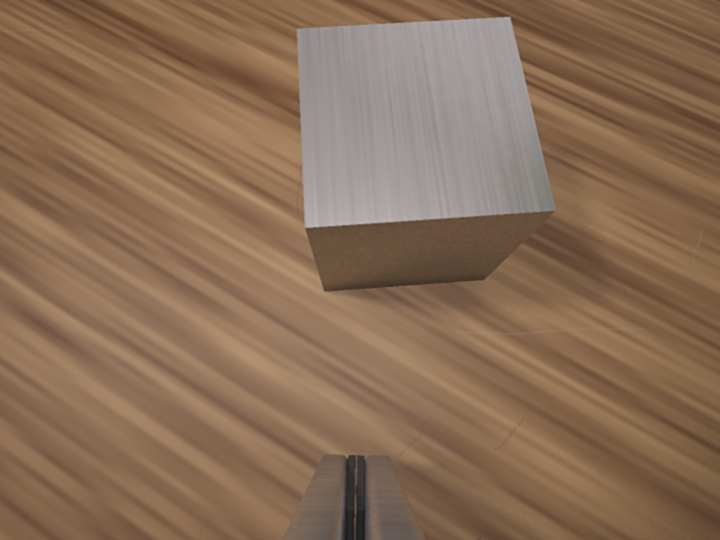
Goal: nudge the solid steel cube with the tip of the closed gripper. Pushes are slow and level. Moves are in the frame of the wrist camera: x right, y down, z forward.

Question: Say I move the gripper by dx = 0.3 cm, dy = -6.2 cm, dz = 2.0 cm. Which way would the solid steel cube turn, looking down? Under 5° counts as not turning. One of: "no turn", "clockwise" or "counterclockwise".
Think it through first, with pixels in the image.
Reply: The push goes from [356, 468] to [368, 222].
In the image, it goes mostly up.
The center of mass is at [404, 173]. Projected to the push's height, it's at [402, 181].
The push's line passes left of the center of mass.
Pushing up, left of the center of mass, turns it clockwise.
Answer: clockwise
